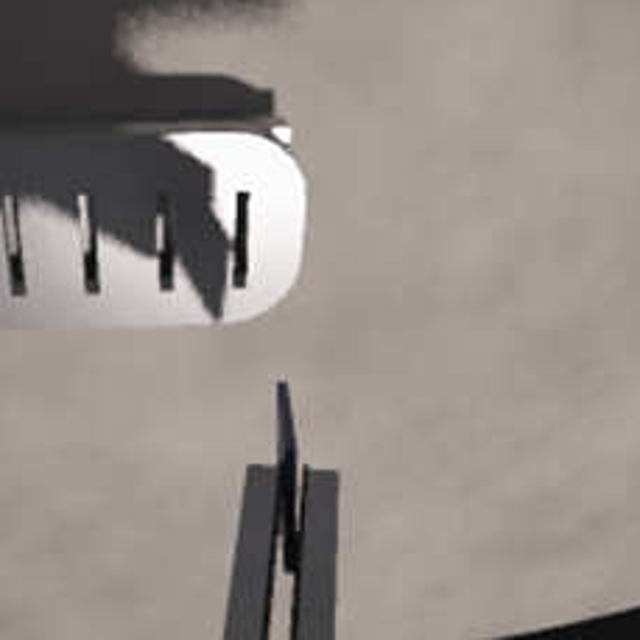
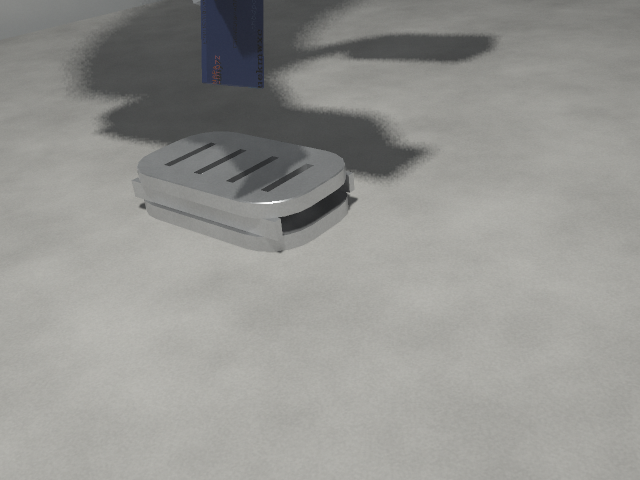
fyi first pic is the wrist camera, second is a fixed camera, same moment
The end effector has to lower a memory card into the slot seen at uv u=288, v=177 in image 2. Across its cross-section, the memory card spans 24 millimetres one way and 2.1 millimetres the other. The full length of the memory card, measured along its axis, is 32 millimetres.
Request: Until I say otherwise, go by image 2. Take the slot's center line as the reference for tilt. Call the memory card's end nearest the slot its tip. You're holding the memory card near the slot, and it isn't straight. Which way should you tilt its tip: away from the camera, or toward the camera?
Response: away
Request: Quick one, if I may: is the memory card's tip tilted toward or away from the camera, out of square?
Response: Toward
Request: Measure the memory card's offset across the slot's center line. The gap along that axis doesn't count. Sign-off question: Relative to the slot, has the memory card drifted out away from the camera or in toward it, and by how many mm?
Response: In toward the camera, 17.7 mm
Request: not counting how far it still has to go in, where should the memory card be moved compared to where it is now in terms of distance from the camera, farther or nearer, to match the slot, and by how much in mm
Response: farther, 17.7 mm
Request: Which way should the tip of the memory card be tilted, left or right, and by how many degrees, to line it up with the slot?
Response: Right, 7.3 degrees
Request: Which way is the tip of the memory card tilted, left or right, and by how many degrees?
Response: Left, 7.3 degrees
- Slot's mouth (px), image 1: (241, 241)
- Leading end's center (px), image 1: (281, 436)
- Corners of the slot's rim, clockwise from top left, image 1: (234, 190), (251, 189), (247, 288), (232, 289)
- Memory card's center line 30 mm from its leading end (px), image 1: (289, 509)
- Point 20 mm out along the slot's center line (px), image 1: (255, 292)
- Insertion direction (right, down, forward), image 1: [-0.22, -0.37, 0.90]
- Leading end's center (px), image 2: (234, 85)
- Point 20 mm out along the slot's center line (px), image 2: (281, 123)
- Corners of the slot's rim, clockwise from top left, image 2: (260, 190), (306, 163), (314, 165), (268, 192)
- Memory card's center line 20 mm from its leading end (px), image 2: (233, 17)
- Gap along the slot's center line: 39.5 mm
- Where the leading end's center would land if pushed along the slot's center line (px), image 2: (251, 203)
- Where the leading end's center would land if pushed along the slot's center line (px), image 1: (250, 320)
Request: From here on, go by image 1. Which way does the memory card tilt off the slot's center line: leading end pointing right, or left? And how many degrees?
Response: Right, 3.6 degrees
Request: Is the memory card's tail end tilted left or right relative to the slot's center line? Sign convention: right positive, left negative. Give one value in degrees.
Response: -3.6
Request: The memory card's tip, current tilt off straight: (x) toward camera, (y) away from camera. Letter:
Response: y
